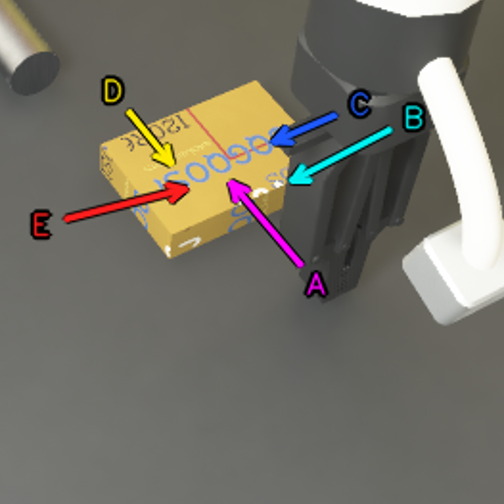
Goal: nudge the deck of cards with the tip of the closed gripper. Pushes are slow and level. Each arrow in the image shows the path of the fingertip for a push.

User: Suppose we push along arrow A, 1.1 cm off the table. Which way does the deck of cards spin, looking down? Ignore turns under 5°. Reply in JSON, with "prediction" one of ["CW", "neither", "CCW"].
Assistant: {"prediction": "neither"}
